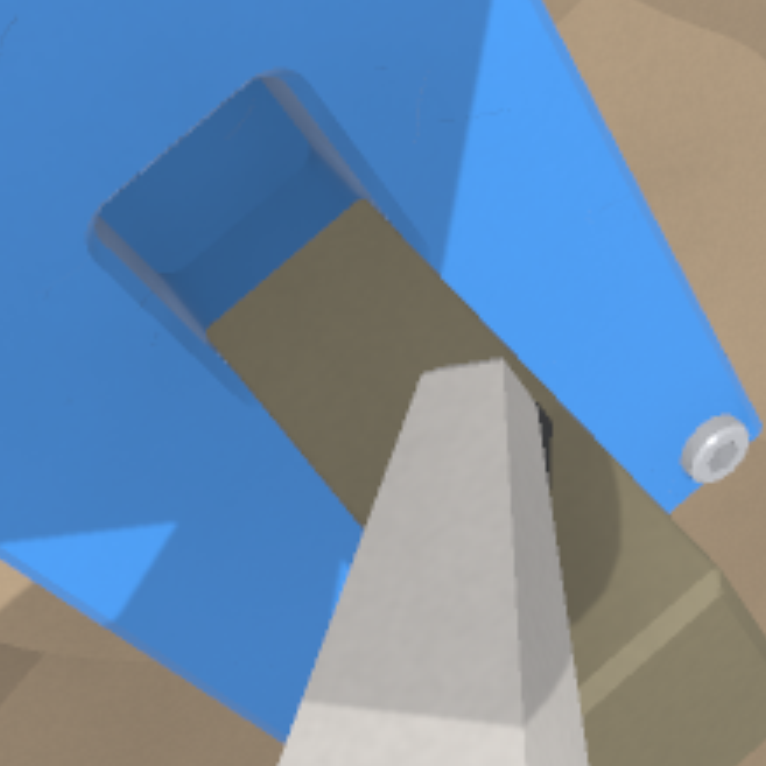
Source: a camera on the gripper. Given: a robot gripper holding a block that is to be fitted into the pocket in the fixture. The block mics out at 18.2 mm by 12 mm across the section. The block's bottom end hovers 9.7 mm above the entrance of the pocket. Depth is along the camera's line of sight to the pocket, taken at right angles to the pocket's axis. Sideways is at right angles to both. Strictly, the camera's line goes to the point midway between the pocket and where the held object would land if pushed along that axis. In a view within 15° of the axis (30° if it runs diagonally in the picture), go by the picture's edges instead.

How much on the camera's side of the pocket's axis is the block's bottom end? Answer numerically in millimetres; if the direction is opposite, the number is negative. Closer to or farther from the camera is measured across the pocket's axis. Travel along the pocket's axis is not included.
0
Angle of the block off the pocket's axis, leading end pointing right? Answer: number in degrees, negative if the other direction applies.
0.0
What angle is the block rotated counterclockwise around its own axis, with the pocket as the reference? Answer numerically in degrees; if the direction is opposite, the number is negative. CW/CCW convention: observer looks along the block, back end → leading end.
0.0
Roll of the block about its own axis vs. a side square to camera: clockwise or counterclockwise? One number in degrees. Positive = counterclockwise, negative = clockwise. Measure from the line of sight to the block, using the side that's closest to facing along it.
-0.2
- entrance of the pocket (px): (272,251)
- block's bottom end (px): (348,338)
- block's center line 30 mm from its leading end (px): (635,662)
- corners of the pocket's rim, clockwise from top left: (90,232), (280,72), (426,267), (265,404)
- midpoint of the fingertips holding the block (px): (577,500)
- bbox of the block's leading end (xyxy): [210, 202, 467, 457]
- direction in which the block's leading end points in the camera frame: [-0.60, -0.64, 0.49]
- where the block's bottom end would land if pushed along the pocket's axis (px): (271,251)
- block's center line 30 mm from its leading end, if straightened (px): (634,662)
